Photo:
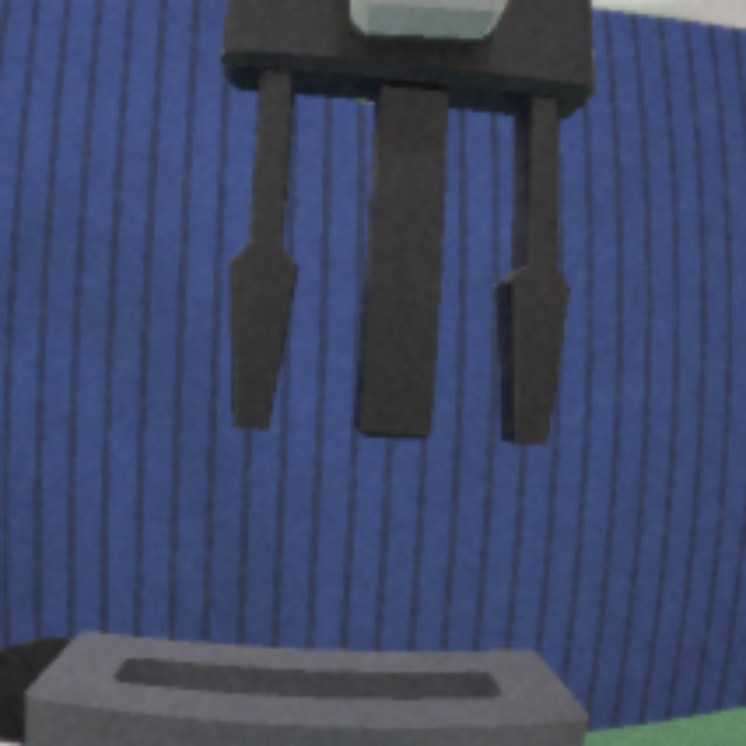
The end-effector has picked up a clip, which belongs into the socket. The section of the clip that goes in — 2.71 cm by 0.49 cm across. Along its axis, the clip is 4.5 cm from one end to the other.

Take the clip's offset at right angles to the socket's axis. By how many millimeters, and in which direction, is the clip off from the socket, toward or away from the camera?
6.3 mm away from the camera
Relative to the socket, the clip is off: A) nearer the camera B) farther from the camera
B
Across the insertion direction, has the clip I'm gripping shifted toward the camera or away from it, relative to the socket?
It has shifted away from the camera.
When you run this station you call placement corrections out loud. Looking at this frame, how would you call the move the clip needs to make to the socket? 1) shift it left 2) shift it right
1
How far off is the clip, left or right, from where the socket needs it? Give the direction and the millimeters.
5.0 mm right
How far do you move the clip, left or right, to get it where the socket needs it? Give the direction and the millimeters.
5.0 mm left
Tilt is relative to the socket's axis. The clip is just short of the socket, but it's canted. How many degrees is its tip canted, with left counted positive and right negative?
+2°
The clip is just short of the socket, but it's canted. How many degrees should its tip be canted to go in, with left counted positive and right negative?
-2°
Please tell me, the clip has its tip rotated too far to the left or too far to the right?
Too far to the left.
